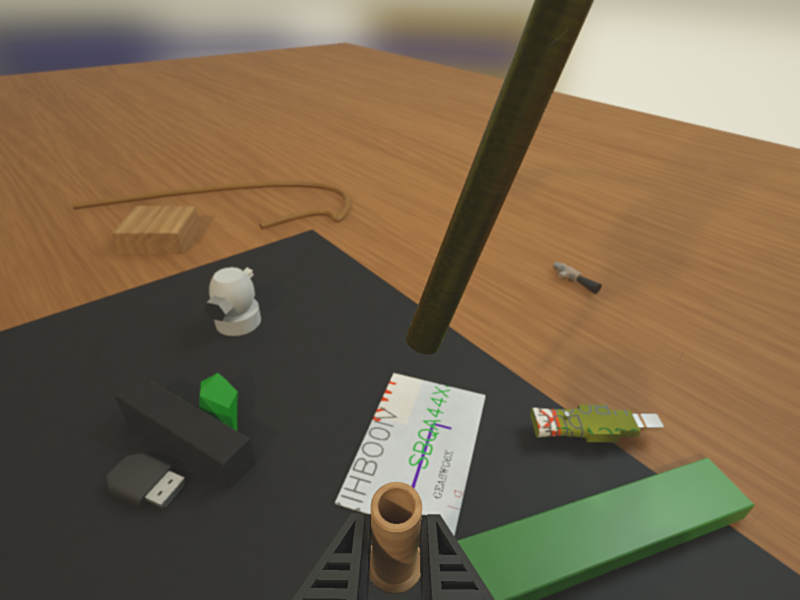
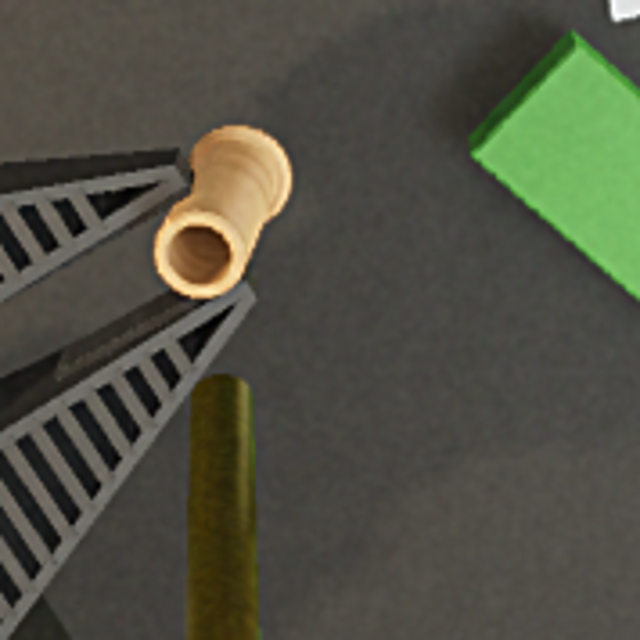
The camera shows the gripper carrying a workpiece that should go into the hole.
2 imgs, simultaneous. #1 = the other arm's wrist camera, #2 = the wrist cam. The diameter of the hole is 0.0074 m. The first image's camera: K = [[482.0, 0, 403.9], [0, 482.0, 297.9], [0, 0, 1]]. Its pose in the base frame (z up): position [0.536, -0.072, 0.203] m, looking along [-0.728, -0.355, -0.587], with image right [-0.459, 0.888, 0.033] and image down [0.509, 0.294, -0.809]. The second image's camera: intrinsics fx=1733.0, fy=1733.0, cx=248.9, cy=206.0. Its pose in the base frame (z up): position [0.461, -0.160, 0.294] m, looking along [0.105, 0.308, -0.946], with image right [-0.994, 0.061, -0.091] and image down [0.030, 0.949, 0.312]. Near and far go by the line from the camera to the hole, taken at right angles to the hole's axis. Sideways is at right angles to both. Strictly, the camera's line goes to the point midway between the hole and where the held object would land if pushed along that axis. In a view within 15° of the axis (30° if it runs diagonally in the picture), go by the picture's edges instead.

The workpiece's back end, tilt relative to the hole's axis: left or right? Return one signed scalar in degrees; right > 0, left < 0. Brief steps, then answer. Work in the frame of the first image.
Tip at (422, 341)
30 mm back along its center line: (492, 173)
If it were straight, that would be at (435, 169)
The difference has a component of 58.5 px right
At about 8.0 px/mm, that's 58.5 / 8.0 = 7.3 mm
Its back end leans asin(7.3 / 30) = 14° that way, so its tip points left
=> 14
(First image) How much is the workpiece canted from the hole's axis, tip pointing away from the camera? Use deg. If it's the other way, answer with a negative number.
-3
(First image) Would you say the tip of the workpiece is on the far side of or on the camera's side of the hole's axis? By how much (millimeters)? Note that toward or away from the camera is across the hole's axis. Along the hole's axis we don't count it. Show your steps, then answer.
The first image: tip at (422, 341), hole at (396, 504)
The second image: tip at (221, 399), hole at (199, 255)
Let g be the gap along the axis, d the offset away from the first image's camera, and s the offset to the right in the first image
s ≈ 3.1 mm
In the first image it looks 24.6 mm out along the axis: 0.45 g + 0.89 d - 0.03 s = 24.6
In the second image it looks 10.8 mm out along the axis: 0.41 g - 0.73 d + 0.55 s = 10.8
Solving: g = 37.7 mm, d = 8.7 mm
=> far side, 8.7 mm
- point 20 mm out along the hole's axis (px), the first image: (398, 448)
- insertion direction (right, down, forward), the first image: [-0.03, 0.77, 0.64]
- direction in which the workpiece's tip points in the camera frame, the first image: [-0.27, 0.77, 0.58]
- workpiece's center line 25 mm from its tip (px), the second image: (222, 592)
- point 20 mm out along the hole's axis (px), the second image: (163, 327)
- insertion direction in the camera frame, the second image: [0.15, -0.34, 0.93]
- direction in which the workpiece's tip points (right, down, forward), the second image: [-0.02, -0.51, 0.86]
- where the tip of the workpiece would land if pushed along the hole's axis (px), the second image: (278, 249)
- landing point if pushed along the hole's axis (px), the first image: (413, 467)
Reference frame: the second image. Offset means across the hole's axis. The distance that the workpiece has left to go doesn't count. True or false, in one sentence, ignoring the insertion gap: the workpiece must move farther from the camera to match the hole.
True, it must move farther from the camera.
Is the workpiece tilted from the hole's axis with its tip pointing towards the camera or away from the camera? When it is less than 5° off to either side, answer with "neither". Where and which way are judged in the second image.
towards
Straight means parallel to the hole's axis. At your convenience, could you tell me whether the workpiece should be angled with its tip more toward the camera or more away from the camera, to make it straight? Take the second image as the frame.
Away
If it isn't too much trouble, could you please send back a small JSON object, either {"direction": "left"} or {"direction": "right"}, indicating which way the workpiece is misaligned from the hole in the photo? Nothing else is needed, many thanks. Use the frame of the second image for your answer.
{"direction": "right"}
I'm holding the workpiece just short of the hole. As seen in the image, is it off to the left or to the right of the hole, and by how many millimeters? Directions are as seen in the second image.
To the right, 7.8 mm
